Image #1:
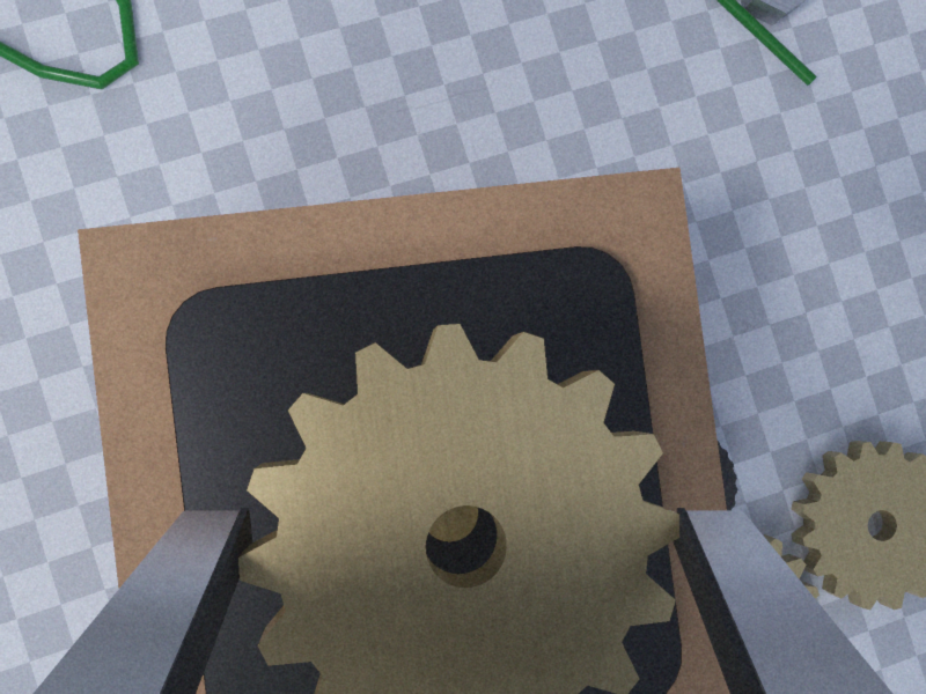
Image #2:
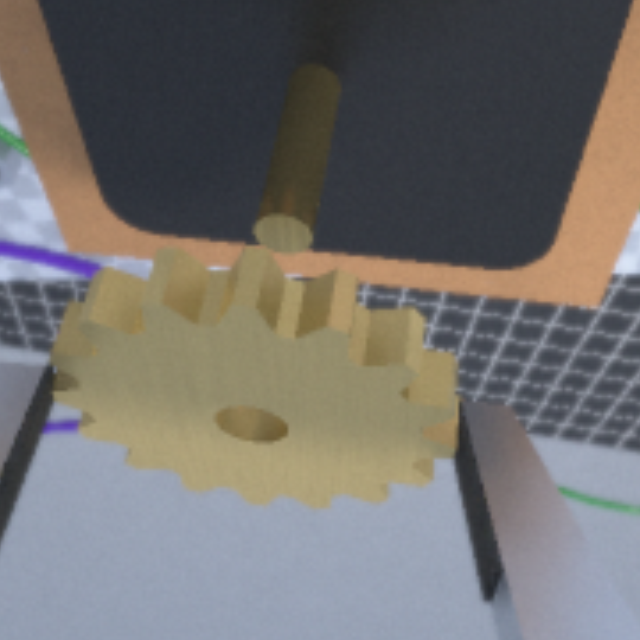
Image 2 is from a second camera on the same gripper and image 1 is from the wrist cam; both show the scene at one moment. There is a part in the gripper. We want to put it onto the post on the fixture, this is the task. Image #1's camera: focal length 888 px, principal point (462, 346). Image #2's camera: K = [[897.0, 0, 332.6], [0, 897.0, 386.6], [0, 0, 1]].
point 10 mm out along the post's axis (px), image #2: (272, 289)
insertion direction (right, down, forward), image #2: [0.13, -0.85, 0.51]
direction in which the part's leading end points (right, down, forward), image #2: [0.13, -0.85, 0.51]
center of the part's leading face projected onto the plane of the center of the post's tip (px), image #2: (289, 238)
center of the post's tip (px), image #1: (450, 513)
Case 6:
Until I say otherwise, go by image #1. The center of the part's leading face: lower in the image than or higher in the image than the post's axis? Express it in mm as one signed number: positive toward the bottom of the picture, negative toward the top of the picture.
-1
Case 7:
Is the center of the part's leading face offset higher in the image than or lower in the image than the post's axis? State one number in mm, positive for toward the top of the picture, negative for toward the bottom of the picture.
+1
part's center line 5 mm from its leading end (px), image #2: (255, 406)
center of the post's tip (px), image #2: (283, 235)
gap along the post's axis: 24 mm
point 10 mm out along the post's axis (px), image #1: (456, 523)
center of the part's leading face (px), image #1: (459, 535)
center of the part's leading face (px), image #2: (262, 374)
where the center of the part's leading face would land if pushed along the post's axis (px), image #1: (443, 510)
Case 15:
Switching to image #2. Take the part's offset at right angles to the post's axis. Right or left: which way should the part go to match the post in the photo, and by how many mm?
Left, 1 mm
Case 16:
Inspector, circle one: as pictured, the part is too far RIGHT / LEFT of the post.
Right
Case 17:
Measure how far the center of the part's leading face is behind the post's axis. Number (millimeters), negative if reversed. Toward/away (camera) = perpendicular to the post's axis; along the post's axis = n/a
0
